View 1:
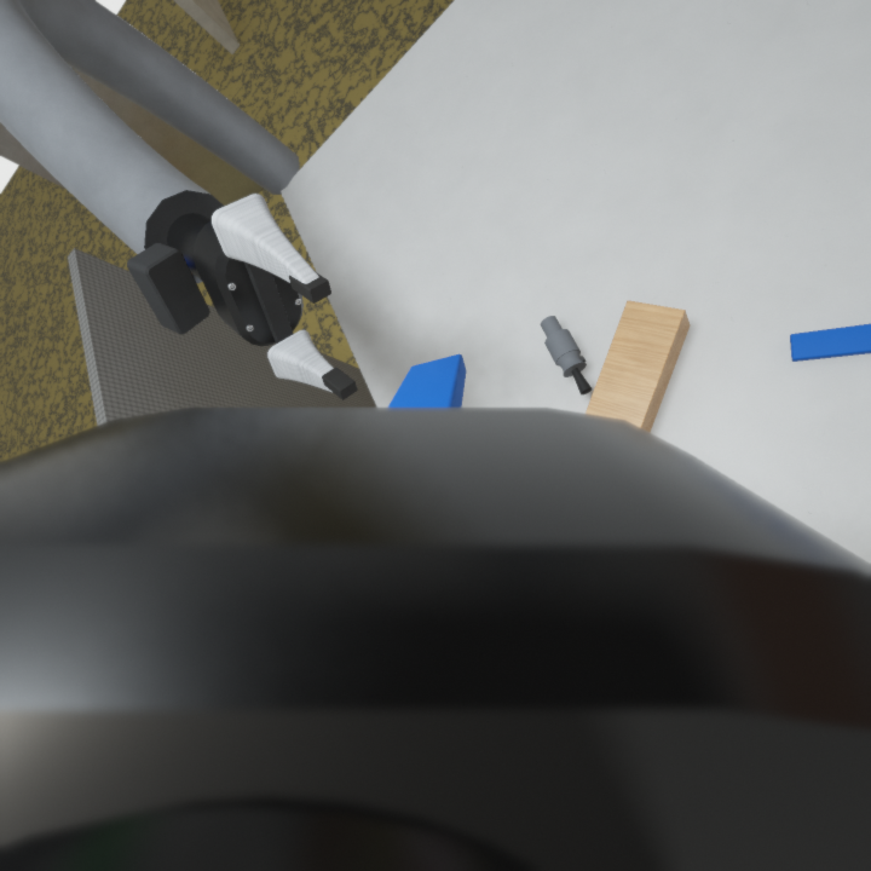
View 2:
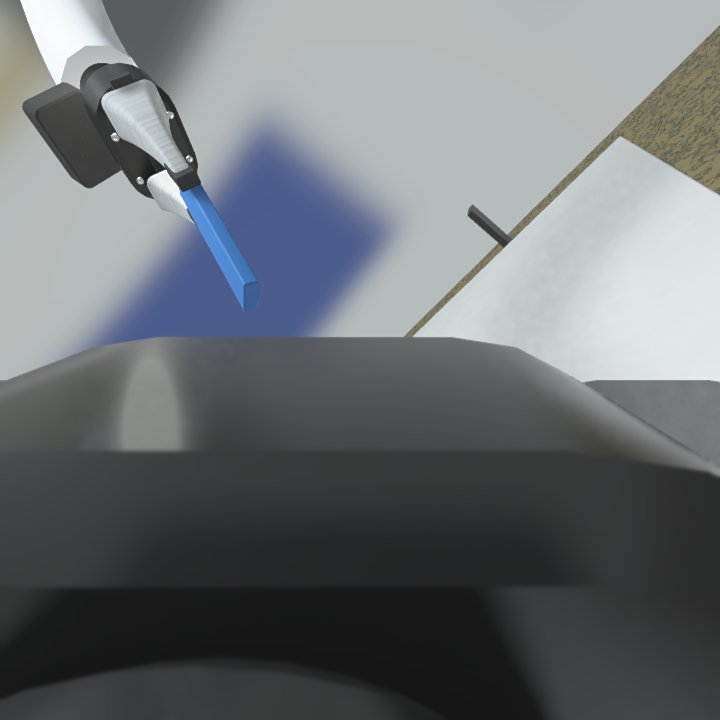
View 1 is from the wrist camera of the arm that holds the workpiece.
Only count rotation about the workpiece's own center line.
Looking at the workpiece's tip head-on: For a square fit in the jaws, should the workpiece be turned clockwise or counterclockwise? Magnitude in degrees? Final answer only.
16 degrees counterclockwise
